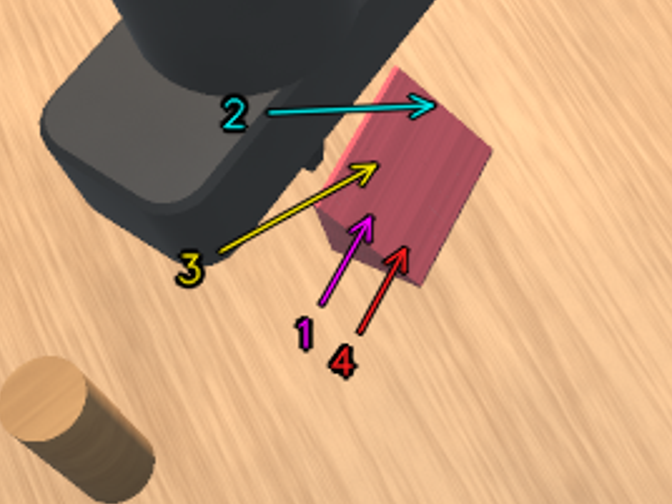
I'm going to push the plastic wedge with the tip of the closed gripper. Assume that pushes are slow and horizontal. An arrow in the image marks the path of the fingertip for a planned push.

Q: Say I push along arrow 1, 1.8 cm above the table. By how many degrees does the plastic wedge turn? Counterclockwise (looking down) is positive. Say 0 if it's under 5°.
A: 0
